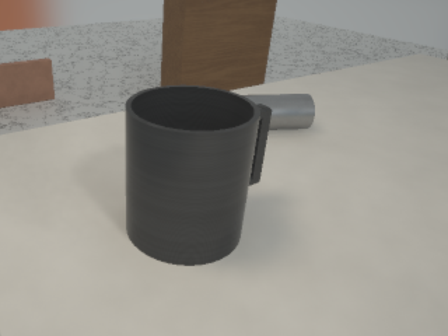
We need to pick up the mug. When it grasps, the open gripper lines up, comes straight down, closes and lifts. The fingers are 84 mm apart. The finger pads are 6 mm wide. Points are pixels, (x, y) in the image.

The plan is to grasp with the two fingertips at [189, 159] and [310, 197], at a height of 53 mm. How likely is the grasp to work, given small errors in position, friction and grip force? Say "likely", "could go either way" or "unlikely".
likely
